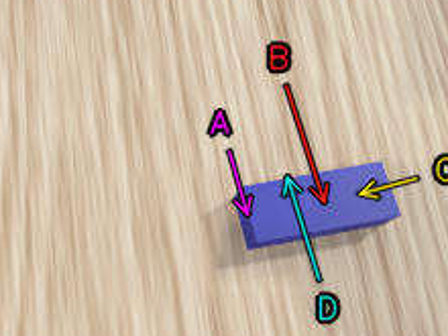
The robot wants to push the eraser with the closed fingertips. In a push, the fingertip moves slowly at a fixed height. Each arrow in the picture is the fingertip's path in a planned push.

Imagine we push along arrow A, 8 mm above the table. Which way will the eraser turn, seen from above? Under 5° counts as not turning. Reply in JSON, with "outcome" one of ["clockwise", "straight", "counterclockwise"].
{"outcome": "counterclockwise"}
